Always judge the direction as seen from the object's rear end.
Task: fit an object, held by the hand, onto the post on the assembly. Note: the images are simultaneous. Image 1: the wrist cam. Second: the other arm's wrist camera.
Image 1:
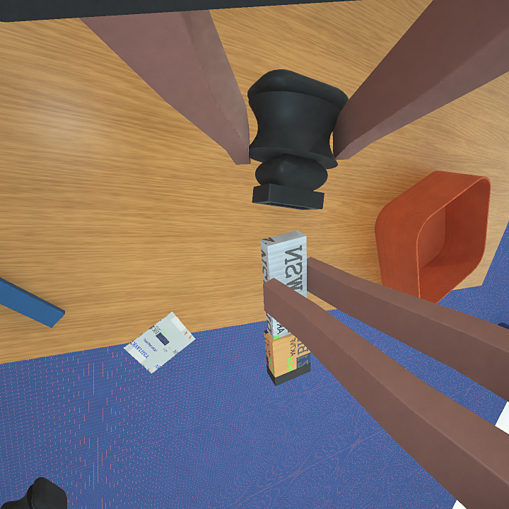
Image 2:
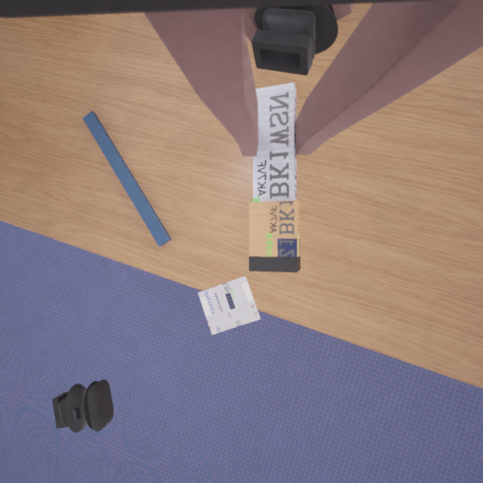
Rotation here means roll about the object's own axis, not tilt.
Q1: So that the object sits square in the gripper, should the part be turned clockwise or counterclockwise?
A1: Clockwise

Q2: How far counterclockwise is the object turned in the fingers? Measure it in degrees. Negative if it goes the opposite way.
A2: 27
